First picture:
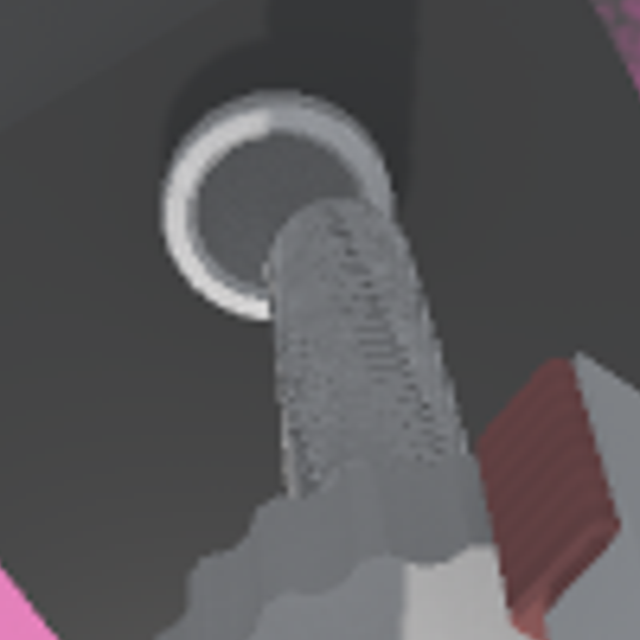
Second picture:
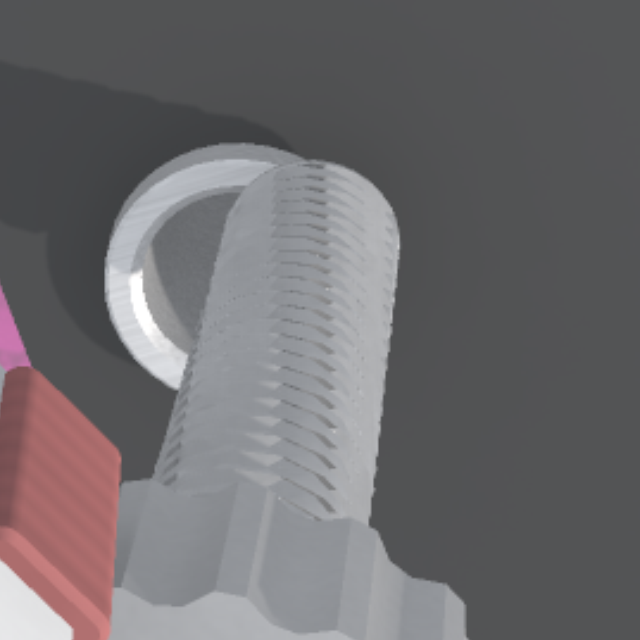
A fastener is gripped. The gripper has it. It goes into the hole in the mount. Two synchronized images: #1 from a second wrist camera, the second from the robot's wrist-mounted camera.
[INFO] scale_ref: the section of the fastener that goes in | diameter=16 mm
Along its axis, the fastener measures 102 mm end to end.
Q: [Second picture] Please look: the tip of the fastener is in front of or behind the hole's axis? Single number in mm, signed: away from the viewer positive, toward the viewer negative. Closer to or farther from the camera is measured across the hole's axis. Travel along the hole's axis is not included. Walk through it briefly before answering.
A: The second picture: leading end at [312, 238], hole at [238, 286]
The first picture: leading end at [338, 265], hole at [278, 217]
Let g be the gap along the axis, d the offset away from the second picture's camera, and s the offset to the right in the second picture
s ≈ 6.4 mm
In the second picture it looks -4.9 mm out along the axis: 0.4 g + 0.92 d - 0.03 s = -4.9
In the first picture it looks 6.0 mm across the axis (right is positive): -1.0 d + 0.09 s = 6.0
Solving: g = 0.7 mm, d = -5.4 mm
=> -5.4

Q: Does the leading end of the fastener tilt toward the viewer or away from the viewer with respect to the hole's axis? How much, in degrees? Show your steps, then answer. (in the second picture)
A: Leading end at [312, 238]
50 mm back along its center line: [263, 482]
If it were straight, that would be at [305, 498]
The difference has a component of 11.6 px toward the viewer
At about 12.21 px/mm, that's 11.6 / 12.21 = 1.0 mm
Its tail end leans asin(1.0 / 50) = 1° that way, so its leading end points away from the viewer
=> 1° away

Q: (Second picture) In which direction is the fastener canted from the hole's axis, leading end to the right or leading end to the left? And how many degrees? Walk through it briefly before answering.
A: Leading end at [312, 238]
50 mm back along its center line: [263, 482]
If it were straight, that would be at [305, 498]
The difference has a component of 42.6 px to the left
At about 13.87 px/mm, that's 42.6 / 13.87 = 3.1 mm
Its tail end leans asin(3.1 / 50) = 4° that way, so its leading end points to the right
=> 4° right

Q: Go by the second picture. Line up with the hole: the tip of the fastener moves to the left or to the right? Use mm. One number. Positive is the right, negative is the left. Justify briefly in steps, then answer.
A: Leading end at [312, 238], hole at [238, 286]
Gap along the axis ≈ 0.6 mm
Pushed straight in, it lands at [313, 236]
Its miss has a component of 71.6 px to the right
Scale that way ≈ 11.16 px/mm
Offset = 71.6 / 11.16 = 6.4 mm
=> -6.4
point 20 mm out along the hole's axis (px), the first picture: [285, 295]
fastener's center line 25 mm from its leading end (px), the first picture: [355, 354]
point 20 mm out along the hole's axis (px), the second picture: [229, 380]
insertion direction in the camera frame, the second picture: [0.16, -0.36, 0.92]
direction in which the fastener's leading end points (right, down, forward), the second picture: [0.22, -0.34, 0.92]
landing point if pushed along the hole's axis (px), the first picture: [338, 263]

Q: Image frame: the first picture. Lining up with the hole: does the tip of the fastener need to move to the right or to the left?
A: left

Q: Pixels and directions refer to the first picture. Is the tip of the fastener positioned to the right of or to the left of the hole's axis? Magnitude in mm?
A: 5.8 mm right
